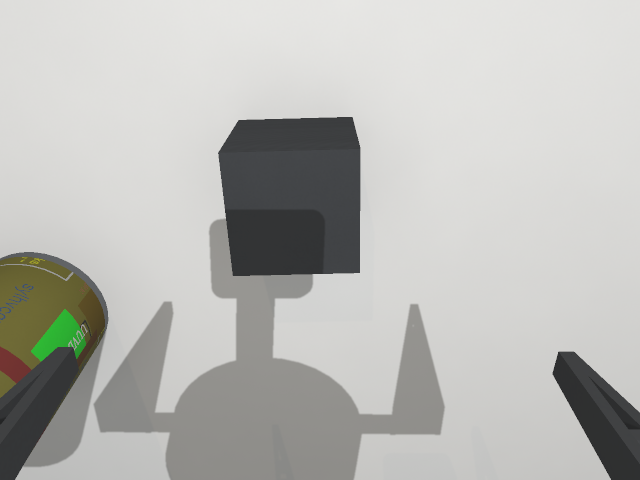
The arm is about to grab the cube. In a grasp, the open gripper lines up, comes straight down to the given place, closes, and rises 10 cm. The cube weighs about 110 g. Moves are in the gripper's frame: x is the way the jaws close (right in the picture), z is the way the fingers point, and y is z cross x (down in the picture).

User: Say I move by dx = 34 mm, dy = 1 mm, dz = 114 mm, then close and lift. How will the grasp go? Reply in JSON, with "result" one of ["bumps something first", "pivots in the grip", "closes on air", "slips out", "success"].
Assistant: {"result": "bumps something first"}

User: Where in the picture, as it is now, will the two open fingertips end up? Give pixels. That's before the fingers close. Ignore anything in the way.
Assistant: (274, 184) and (523, 187)

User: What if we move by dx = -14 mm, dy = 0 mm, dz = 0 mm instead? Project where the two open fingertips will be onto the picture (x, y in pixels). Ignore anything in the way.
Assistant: (12, 358) and (492, 362)

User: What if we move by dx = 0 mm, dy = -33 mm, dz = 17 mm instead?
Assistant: (79, 189) and (555, 194)

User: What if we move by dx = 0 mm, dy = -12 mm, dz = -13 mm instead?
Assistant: (32, 351) and (599, 356)

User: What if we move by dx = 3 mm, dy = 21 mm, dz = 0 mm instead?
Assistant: (107, 427) and (550, 431)
